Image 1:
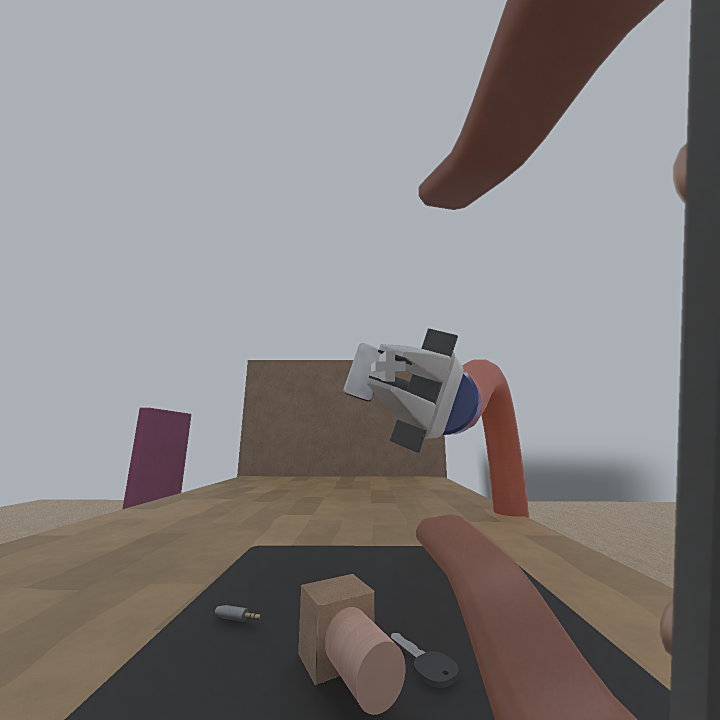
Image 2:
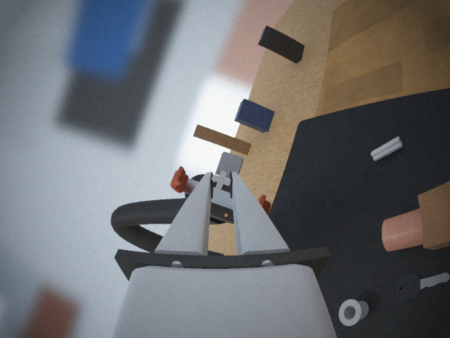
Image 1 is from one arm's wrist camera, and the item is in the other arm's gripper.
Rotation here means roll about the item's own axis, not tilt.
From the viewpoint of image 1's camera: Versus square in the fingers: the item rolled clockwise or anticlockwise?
anticlockwise

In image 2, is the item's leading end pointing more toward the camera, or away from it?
away

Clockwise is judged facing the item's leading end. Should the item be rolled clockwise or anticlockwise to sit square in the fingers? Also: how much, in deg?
clockwise, 19°

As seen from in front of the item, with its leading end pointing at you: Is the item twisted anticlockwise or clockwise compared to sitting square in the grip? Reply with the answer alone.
anticlockwise

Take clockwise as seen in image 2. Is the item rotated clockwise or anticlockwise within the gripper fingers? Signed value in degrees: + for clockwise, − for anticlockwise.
19
